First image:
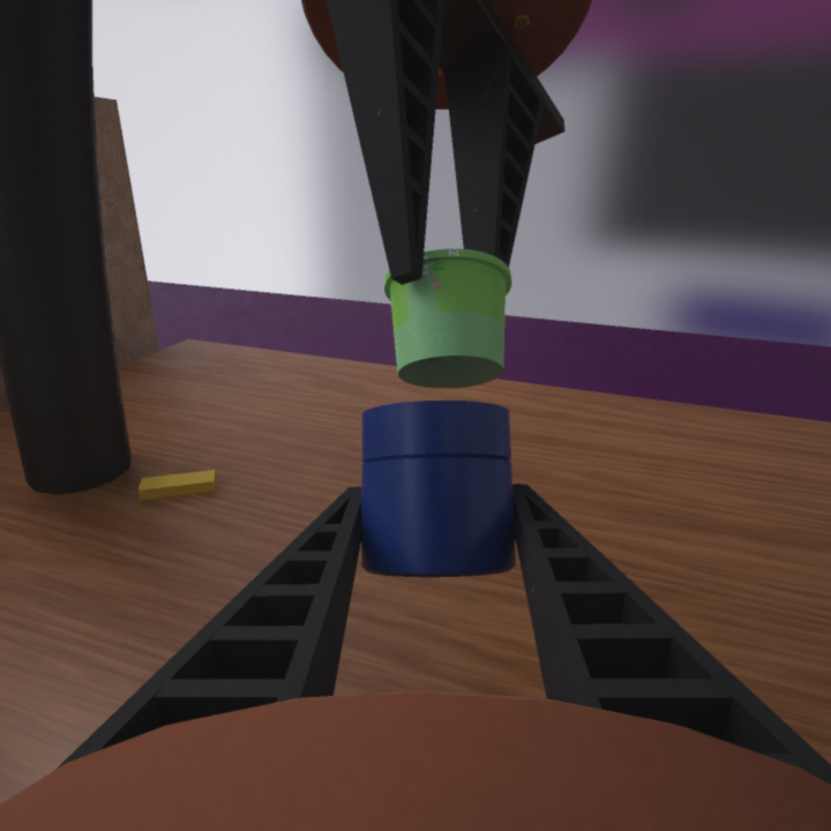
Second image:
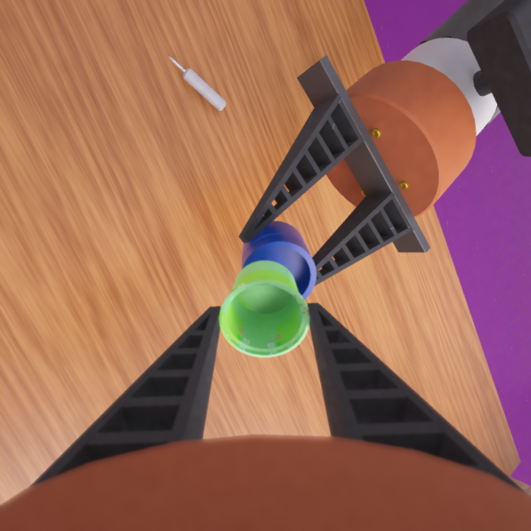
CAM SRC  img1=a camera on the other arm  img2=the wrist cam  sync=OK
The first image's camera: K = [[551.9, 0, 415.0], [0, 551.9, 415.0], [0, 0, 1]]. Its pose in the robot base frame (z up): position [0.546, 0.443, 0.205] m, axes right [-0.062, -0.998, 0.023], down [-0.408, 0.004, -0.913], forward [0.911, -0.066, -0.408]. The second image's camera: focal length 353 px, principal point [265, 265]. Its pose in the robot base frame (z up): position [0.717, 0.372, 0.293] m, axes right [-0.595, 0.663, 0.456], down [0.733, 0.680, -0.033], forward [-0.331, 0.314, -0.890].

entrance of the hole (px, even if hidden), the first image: [435, 414]
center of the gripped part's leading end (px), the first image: [450, 373]
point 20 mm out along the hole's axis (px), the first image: [433, 333]
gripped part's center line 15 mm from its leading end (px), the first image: [448, 317]
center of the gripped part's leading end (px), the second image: [265, 288]
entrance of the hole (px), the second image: [279, 277]
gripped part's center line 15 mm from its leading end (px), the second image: [264, 307]
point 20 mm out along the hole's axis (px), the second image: [283, 297]
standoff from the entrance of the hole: 11.3 mm
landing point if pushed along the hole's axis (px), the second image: [263, 277]
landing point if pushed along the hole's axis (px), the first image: [451, 418]

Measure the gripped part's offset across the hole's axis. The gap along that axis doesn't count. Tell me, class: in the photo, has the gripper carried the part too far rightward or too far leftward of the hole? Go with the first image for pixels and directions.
It has carried it too far rightward.

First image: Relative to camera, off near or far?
Far

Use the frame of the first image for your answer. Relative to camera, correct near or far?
Near

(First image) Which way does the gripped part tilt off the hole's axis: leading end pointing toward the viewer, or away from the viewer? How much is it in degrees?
4° toward

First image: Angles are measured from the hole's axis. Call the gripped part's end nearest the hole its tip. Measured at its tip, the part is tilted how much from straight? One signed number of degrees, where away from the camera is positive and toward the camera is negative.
-4°

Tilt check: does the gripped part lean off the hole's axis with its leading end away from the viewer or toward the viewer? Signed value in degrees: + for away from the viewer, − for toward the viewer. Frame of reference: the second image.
-2
